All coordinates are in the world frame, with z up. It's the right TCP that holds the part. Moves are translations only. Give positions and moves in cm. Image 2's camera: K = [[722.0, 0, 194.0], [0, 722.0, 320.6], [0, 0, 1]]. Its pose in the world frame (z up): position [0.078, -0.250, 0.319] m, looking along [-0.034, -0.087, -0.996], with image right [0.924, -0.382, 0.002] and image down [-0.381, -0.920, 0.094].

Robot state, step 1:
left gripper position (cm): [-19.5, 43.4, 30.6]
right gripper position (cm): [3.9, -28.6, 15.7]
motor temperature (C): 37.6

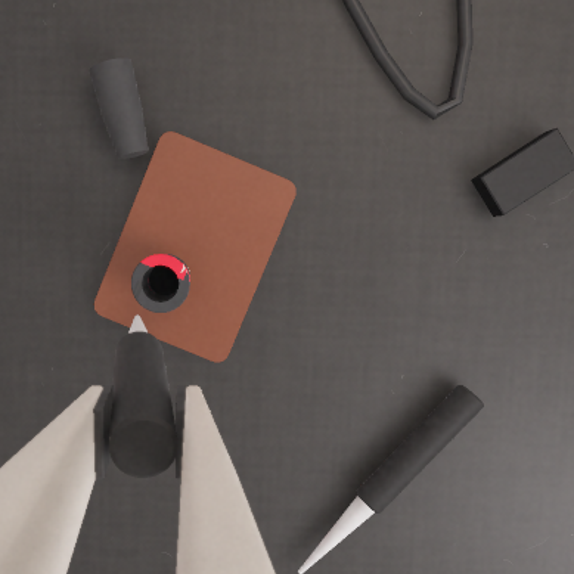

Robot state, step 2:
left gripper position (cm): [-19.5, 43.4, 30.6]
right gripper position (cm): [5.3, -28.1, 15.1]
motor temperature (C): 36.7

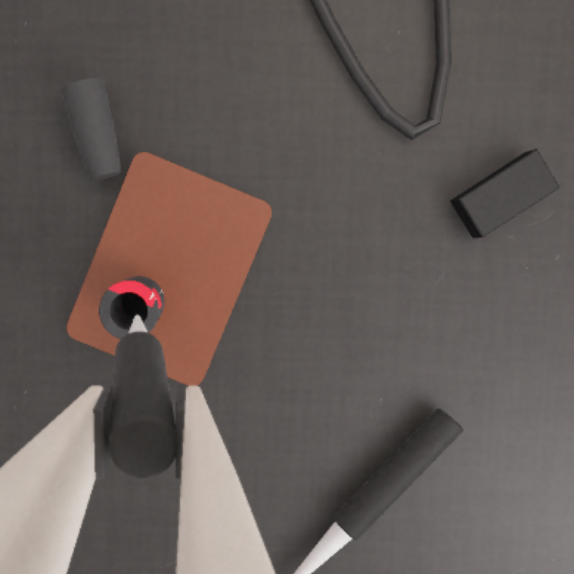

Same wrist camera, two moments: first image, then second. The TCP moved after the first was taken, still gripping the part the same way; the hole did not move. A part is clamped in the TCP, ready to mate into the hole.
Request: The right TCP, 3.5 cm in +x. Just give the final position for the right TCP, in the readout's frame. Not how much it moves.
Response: [8.8, -28.1, 15.1]
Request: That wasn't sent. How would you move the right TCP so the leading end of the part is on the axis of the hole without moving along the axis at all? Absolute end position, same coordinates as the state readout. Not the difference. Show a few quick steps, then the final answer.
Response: Now at [5.3, -28.1, 15.1]
Move by [-0.2, 0.3, 0.0]
x: 5.3 - 0.2 = 5.1
y: -28.1 + 0.3 = -27.8
z: 15.1 + 0.0 = 15.1
Final answer: [5.1, -27.8, 15.1]
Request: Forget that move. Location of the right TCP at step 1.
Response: [3.9, -28.6, 15.7]
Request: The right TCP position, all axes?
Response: [5.3, -28.1, 15.1]
